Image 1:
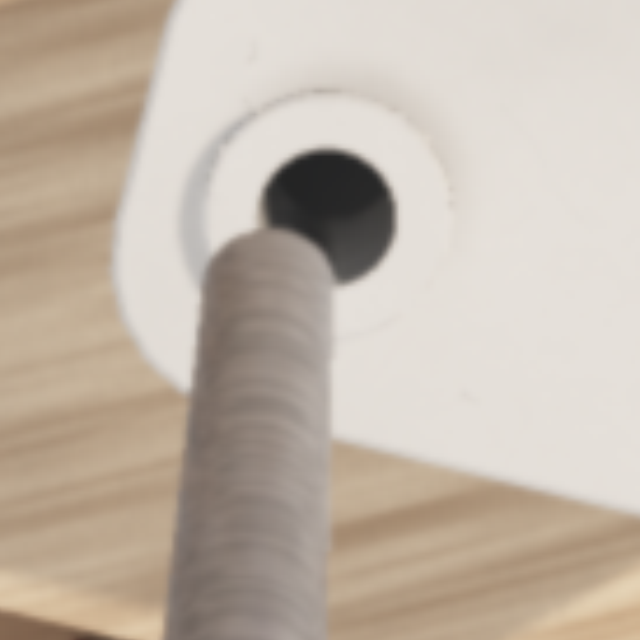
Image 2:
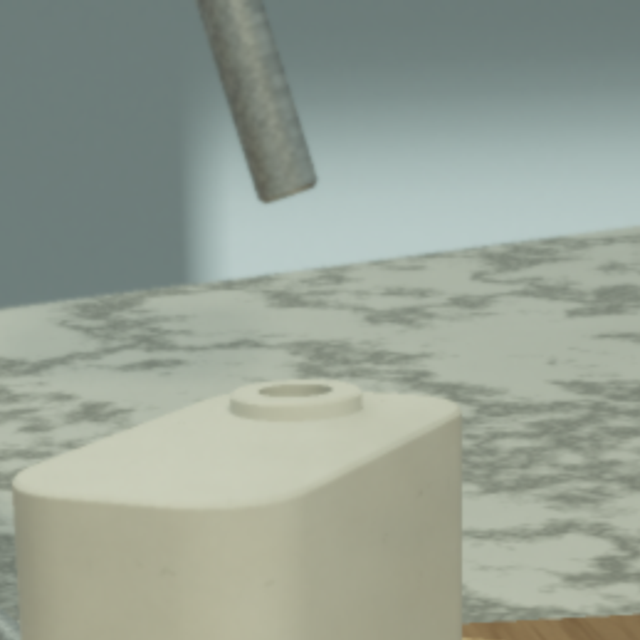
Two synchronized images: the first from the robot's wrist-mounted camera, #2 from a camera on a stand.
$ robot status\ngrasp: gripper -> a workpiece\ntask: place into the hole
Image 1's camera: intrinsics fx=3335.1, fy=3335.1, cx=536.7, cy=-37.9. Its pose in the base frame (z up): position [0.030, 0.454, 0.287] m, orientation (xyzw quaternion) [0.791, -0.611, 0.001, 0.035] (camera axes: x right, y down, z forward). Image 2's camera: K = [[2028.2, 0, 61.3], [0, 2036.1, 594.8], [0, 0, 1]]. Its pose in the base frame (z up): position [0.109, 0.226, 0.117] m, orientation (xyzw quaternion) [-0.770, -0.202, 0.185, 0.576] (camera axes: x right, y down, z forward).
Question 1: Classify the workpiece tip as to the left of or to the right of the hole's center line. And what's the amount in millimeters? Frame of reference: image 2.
0 mm
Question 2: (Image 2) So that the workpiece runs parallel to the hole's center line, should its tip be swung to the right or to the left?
Left
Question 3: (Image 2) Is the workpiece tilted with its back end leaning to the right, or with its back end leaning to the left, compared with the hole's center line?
Left
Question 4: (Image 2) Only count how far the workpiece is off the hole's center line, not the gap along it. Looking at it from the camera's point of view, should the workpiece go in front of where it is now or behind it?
front
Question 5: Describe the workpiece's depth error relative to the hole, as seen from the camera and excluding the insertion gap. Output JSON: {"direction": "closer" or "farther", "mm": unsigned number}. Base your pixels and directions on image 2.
{"direction": "farther", "mm": 3}
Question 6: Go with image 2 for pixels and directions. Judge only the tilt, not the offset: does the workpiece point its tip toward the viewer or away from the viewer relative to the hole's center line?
Toward
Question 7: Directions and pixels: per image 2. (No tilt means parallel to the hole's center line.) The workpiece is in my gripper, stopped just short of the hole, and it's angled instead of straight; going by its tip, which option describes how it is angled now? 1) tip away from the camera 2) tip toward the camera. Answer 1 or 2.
2
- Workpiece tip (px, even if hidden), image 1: (268, 283)
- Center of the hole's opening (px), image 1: (326, 218)
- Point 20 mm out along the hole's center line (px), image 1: (320, 262)
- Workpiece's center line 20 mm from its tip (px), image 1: (257, 448)
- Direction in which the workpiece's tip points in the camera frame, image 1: [-0.05, -0.34, 0.94]
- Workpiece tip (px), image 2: (289, 195)
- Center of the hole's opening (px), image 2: (295, 390)
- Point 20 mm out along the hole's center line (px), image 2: (292, 225)
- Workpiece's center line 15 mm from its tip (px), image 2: (252, 74)
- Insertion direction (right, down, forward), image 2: [0.05, 0.96, 0.27]
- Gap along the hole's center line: 23 mm
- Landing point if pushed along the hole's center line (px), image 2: (294, 386)
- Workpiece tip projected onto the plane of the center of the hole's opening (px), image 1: (281, 229)
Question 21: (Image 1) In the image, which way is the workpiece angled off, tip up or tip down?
Tip up
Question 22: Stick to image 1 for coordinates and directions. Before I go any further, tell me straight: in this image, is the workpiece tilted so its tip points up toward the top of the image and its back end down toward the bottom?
Yes
